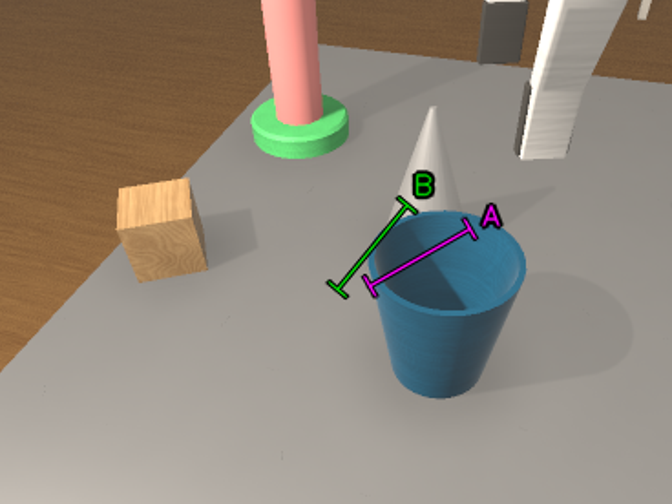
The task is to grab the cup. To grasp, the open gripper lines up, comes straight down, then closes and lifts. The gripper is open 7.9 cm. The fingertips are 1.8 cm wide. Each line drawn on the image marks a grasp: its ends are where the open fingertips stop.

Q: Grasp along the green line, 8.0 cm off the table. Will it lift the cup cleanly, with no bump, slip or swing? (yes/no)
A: no
